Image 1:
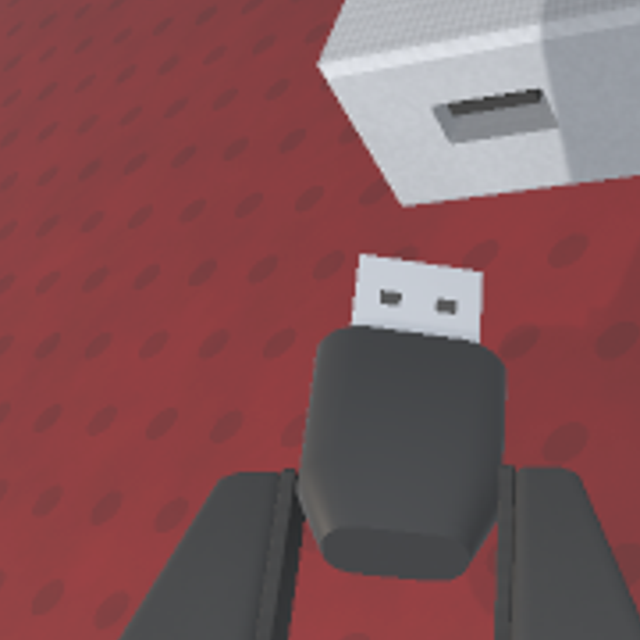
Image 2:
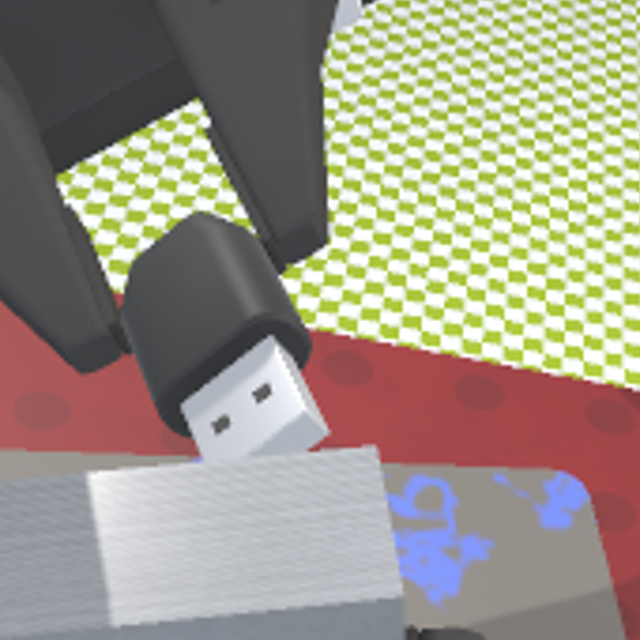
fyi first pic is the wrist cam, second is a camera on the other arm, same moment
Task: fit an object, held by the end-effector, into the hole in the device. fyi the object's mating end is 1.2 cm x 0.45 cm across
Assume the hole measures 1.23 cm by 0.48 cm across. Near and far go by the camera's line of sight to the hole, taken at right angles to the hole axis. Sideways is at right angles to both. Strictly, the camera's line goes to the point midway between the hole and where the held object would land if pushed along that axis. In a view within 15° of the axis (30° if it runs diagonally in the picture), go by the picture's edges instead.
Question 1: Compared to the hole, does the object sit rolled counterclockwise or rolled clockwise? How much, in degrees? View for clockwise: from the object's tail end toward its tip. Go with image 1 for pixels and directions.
31° clockwise
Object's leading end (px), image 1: [420, 278]
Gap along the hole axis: 14.3 mm
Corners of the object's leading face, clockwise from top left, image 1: [360, 252], [483, 270], [477, 304], [358, 286]
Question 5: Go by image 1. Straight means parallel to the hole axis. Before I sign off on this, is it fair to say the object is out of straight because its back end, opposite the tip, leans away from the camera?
No
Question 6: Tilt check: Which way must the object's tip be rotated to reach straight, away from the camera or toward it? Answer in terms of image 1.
The tip must be rotated 9° toward the camera.
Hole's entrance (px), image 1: [494, 117]
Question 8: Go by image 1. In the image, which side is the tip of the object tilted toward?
Left
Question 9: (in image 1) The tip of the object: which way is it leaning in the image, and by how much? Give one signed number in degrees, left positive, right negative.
9°
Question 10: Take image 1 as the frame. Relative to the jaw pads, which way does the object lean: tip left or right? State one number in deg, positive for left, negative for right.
0
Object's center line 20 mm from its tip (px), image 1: [406, 431]
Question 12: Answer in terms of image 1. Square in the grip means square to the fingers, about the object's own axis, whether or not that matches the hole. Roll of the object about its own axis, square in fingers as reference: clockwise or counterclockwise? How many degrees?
12° clockwise
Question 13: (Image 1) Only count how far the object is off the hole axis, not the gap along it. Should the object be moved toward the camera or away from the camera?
toward the camera
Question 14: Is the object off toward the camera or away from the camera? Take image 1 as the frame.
away from the camera
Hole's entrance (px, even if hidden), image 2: [196, 524]
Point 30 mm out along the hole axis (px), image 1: [416, 352]
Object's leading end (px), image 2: [271, 458]
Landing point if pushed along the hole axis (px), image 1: [455, 176]
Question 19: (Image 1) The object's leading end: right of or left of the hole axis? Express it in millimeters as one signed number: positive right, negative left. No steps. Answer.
-1.8
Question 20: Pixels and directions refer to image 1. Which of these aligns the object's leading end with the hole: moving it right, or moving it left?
Right
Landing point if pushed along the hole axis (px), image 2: [284, 565]
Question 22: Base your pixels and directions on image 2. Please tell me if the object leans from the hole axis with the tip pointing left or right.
Right
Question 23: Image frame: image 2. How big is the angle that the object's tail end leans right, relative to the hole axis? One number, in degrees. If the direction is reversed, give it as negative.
-13
